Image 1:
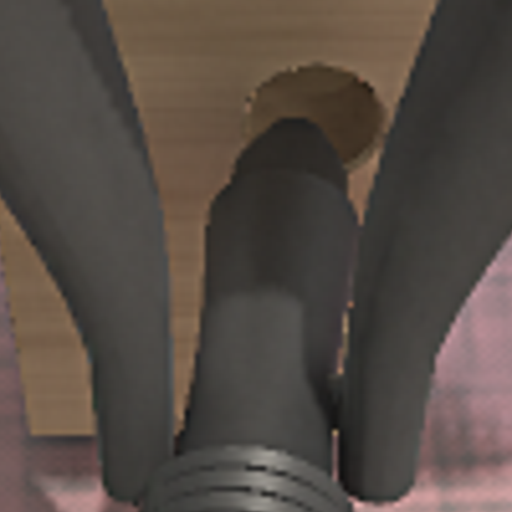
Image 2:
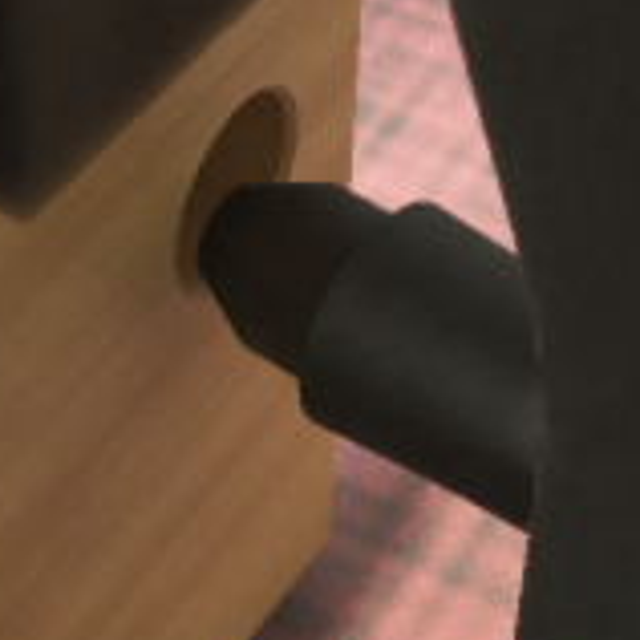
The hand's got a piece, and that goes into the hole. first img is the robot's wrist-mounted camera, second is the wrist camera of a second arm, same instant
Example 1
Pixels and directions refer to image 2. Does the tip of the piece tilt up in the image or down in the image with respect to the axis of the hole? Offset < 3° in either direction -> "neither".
Up
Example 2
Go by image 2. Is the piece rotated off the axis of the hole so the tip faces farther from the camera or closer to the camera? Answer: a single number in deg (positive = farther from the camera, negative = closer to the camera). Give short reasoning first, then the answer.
If it were straight, the piece would be seen about 68° from end-on
It's seen about 63° from end-on
Its rear end leans 68 - 63 = 5° closer to the camera, so its tip points farther from the camera
So: 5
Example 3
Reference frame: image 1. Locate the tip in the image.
(295, 143)
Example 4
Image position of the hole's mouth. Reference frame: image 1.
(313, 125)
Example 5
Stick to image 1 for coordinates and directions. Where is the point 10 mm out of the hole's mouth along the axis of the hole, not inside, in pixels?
(315, 210)
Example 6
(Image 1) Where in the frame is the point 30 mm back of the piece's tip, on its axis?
(261, 405)
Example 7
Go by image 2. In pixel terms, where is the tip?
(230, 231)
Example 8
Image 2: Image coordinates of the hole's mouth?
(238, 192)
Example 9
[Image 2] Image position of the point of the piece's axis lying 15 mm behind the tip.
(443, 351)
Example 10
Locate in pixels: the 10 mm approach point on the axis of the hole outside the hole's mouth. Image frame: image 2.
(388, 258)
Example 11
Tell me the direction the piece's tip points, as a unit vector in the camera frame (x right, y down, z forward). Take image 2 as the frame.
[-0.75, -0.40, 0.53]
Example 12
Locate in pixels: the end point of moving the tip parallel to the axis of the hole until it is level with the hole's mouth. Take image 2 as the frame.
(223, 227)
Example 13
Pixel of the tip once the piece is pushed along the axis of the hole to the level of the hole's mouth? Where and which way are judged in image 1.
(295, 139)
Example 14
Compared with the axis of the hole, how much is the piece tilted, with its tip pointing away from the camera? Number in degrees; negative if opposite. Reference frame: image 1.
1
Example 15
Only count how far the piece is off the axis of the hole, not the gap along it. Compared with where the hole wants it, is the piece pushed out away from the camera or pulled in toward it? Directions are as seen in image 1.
Pushed out
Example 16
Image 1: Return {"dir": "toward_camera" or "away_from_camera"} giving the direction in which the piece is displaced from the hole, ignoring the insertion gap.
{"dir": "away_from_camera"}
